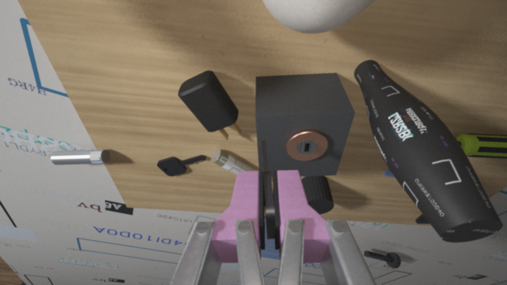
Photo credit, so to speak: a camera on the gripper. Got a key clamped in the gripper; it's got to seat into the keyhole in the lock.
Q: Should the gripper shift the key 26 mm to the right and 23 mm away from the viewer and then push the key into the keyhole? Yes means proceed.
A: No. Swing the key's back end 3° to the left, pivoting on its tip. Then make that move, and guide it straight in.
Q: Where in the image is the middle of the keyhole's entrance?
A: x=307, y=147
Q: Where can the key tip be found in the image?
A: x=263, y=142
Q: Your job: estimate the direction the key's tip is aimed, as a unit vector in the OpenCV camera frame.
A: [-0.04, -0.71, 0.70]
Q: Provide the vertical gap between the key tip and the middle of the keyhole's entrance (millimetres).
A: 14
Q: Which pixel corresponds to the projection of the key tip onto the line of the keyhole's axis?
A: x=310, y=162
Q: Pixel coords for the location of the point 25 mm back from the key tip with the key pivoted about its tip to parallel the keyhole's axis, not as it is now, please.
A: x=264, y=176
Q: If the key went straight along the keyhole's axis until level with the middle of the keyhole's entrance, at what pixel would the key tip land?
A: x=262, y=126
